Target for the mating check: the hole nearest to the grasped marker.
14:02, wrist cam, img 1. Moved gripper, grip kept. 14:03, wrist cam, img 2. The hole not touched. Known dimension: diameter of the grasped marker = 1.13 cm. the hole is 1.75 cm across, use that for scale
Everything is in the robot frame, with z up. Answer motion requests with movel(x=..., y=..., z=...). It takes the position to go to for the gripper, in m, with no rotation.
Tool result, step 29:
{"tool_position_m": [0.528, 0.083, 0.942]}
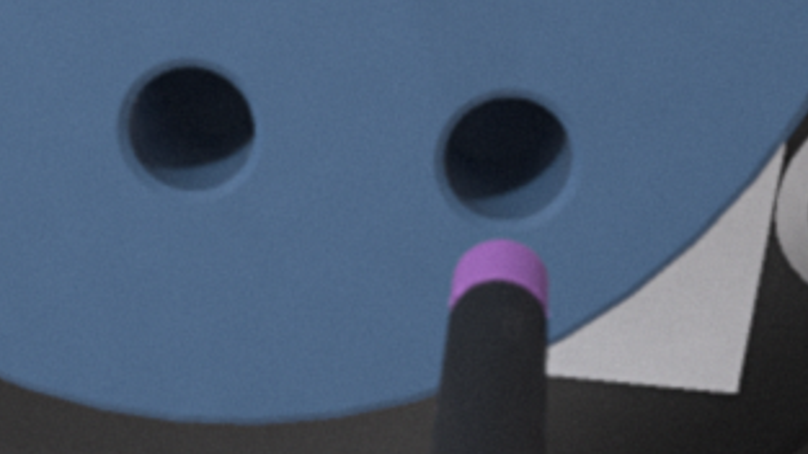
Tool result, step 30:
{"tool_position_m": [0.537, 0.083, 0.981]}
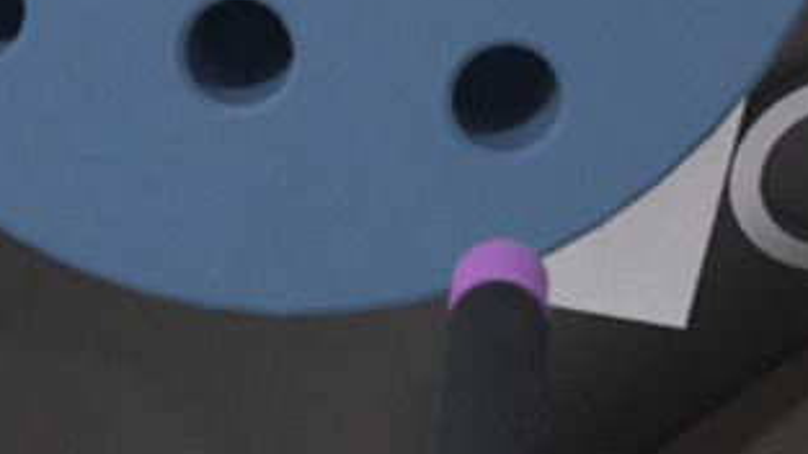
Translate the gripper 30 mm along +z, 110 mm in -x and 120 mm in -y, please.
movel(x=0.427, y=-0.037, z=1.011)
